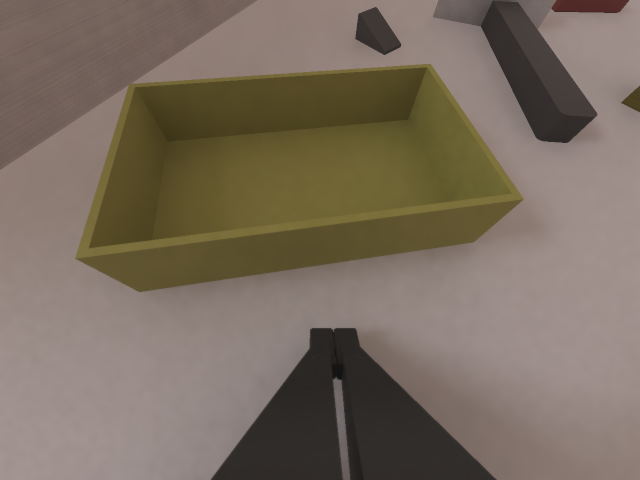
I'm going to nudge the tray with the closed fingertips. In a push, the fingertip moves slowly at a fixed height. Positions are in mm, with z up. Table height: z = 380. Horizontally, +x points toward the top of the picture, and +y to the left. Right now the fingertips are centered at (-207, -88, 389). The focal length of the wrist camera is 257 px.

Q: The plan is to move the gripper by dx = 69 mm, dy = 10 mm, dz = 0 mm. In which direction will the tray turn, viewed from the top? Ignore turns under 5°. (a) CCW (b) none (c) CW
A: b
